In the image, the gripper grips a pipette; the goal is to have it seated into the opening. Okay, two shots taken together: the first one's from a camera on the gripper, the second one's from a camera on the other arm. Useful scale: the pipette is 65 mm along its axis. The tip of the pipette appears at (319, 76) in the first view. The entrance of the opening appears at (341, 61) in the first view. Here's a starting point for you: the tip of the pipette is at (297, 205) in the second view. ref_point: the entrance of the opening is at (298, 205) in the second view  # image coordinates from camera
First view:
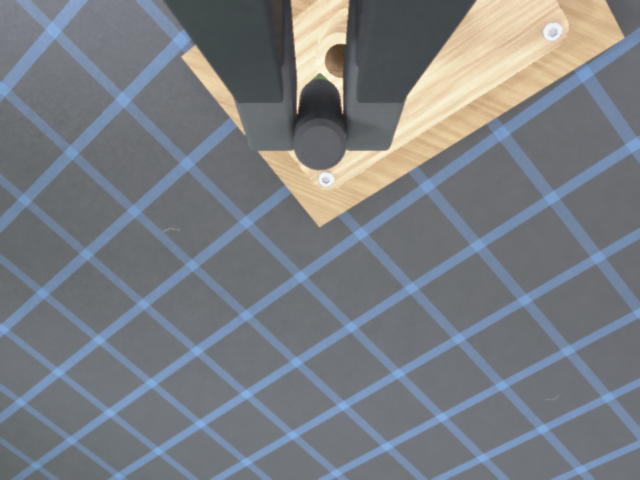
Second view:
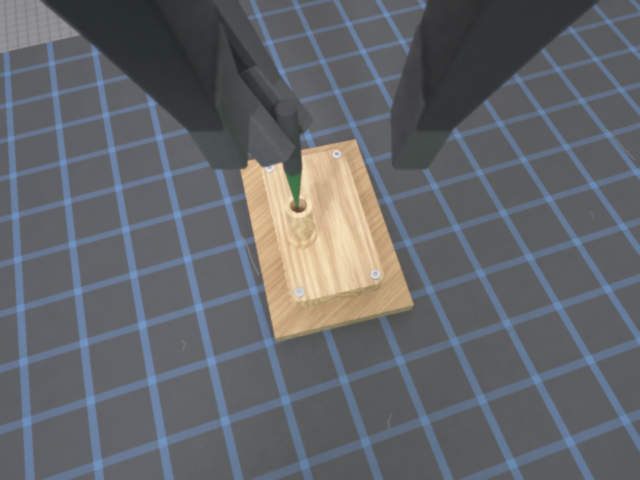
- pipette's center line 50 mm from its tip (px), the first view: (319, 124)
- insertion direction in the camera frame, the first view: [0.10, -0.48, 0.87]
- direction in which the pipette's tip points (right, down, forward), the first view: [0.00, -0.42, 0.91]
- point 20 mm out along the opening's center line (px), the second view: (296, 184)
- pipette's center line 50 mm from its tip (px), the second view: (289, 133)
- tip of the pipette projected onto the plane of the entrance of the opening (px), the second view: (298, 214)
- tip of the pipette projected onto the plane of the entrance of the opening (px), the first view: (323, 67)

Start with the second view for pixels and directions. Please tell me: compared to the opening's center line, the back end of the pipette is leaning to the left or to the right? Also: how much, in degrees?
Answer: left, 1°

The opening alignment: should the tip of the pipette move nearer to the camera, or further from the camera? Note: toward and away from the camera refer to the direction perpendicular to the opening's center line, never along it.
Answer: further

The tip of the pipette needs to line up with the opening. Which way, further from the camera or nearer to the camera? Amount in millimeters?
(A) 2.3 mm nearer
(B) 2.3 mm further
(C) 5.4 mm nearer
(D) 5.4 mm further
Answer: D

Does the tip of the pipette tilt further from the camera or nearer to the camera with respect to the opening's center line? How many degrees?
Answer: nearer, 7°

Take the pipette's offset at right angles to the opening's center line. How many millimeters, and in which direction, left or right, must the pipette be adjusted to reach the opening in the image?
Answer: 0.6 mm, right

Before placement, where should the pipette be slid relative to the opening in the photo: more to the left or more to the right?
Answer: It should be slid more to the right.

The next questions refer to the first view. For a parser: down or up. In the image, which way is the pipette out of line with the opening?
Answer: down

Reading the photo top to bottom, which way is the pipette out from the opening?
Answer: Toward the bottom

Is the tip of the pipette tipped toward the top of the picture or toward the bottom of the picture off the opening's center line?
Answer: down
